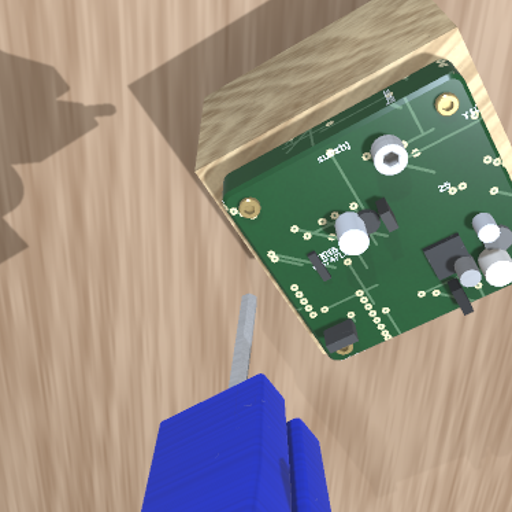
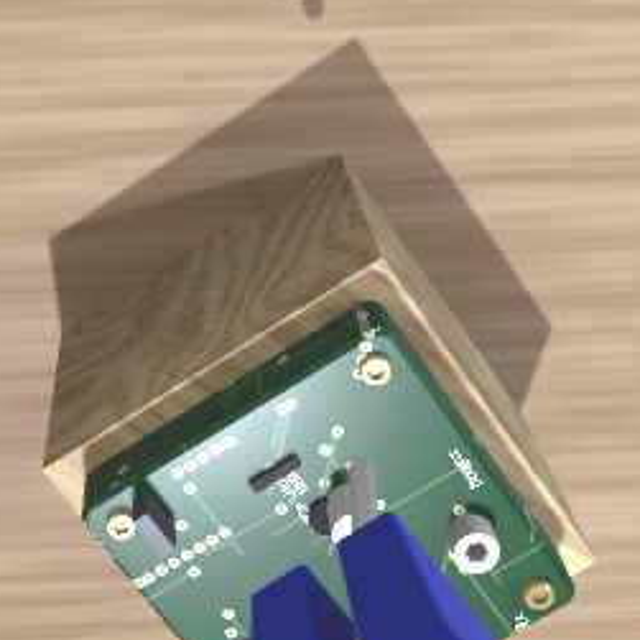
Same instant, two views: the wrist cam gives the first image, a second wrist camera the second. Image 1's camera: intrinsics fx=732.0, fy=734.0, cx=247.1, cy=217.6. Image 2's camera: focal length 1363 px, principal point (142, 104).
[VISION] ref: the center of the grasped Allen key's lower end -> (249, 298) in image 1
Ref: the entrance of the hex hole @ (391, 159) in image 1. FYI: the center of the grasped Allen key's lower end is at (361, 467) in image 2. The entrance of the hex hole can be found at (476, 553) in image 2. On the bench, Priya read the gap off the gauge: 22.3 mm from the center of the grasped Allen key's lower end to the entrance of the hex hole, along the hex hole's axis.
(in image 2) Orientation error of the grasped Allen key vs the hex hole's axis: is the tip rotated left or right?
right
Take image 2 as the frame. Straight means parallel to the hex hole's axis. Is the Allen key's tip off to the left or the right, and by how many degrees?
The right, 5°
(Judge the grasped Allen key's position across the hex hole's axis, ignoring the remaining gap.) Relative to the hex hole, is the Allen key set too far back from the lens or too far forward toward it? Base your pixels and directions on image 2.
Too far forward toward the lens, 35.0 mm.
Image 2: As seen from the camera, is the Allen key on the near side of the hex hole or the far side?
near
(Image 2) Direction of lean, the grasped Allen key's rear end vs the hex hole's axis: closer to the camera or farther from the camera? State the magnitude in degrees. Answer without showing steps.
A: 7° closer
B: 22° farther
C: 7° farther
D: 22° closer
A
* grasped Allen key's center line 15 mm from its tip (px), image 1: (242, 353)
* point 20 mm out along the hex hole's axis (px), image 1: (409, 204)
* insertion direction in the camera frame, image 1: [-0.01, -0.50, 0.87]
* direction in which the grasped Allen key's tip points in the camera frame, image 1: [0.09, -0.59, 0.80]
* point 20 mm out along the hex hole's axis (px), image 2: (509, 639)
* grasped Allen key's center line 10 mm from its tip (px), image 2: (363, 503)
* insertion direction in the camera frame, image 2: [0.01, -0.29, 0.96]
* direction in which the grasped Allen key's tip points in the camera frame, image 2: [0.13, -0.20, 0.97]
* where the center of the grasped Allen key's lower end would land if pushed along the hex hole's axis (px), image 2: (339, 385)
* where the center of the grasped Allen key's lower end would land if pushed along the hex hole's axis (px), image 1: (248, 240)
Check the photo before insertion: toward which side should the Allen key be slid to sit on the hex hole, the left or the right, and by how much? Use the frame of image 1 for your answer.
The right, 34.3 mm
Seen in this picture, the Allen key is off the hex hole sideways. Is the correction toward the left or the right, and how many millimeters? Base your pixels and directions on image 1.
Toward the right, 34.3 mm
